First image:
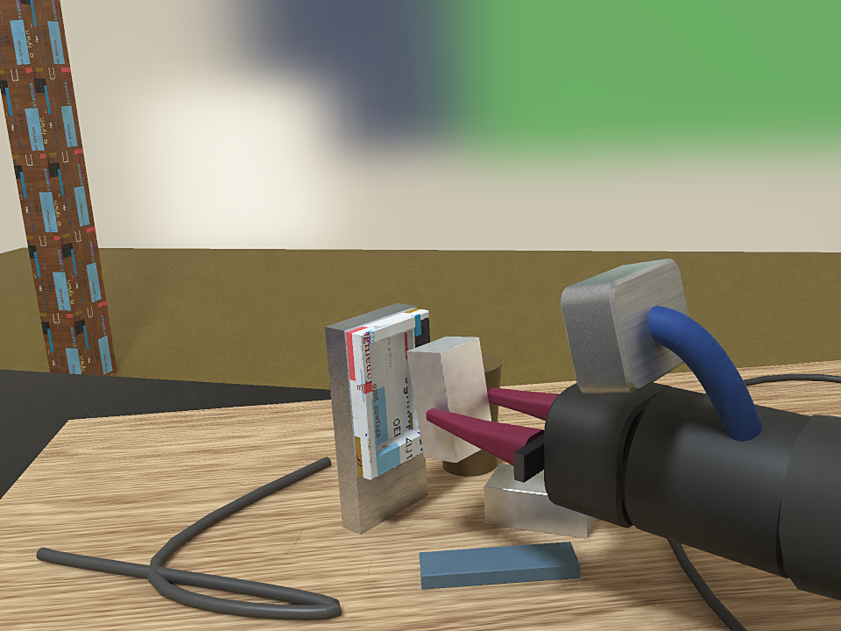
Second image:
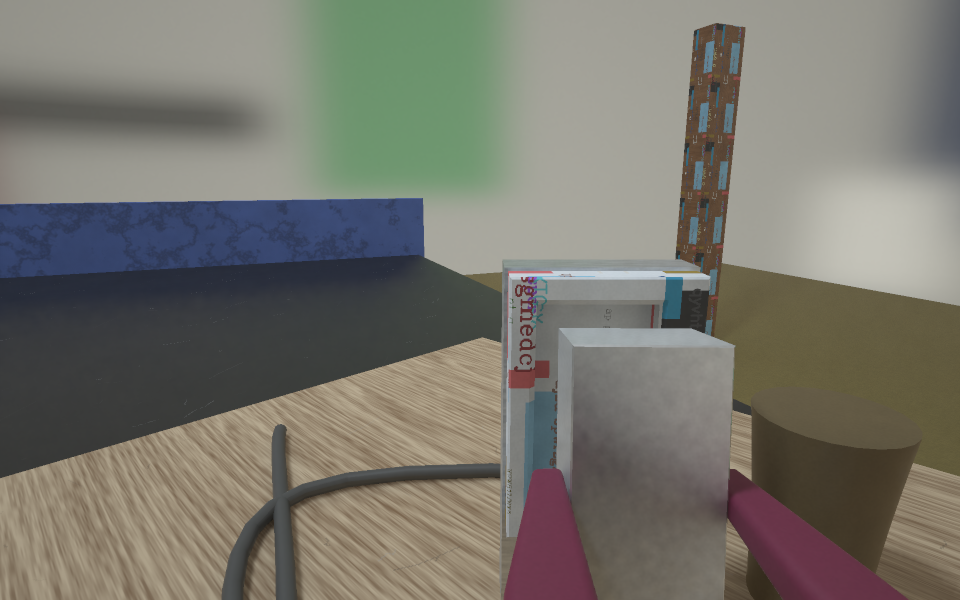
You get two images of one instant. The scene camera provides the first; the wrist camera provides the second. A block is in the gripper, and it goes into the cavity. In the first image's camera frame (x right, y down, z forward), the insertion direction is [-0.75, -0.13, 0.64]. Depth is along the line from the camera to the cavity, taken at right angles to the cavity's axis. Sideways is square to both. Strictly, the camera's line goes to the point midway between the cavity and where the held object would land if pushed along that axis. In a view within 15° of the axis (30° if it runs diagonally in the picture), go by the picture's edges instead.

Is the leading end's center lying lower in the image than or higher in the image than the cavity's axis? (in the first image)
Higher
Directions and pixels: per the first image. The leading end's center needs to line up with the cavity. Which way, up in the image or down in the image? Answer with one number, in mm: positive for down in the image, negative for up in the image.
2.2
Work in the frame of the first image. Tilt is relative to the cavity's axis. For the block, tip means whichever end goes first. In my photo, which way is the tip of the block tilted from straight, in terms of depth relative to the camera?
Away from the camera
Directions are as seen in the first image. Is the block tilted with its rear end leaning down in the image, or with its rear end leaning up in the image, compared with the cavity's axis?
Up
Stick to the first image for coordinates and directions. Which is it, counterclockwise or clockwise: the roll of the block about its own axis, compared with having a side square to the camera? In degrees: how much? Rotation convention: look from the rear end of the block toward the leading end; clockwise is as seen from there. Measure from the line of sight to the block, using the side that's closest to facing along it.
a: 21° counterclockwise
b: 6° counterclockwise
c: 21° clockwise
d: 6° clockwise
a
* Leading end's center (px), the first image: (434, 396)
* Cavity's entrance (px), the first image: (397, 391)
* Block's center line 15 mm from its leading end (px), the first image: (456, 398)
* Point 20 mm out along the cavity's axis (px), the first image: (425, 398)
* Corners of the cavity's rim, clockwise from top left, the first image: (371, 346), (414, 330), (421, 432), (379, 453)
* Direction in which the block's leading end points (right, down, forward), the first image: [-0.72, 0.00, 0.69]
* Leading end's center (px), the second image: (621, 445)
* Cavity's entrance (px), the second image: (594, 407)
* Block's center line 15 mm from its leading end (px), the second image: (638, 471)
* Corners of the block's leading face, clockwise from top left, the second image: (558, 327), (691, 328), (682, 560), (554, 557)
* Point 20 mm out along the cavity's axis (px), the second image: (610, 441)
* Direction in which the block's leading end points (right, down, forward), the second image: [0.03, -0.09, 1.00]
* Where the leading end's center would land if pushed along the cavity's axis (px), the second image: (597, 401)
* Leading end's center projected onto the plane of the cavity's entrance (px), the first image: (398, 387)
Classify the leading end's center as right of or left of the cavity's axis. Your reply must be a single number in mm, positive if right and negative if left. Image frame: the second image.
1.8
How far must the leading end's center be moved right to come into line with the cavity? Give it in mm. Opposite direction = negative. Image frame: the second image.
-1.8
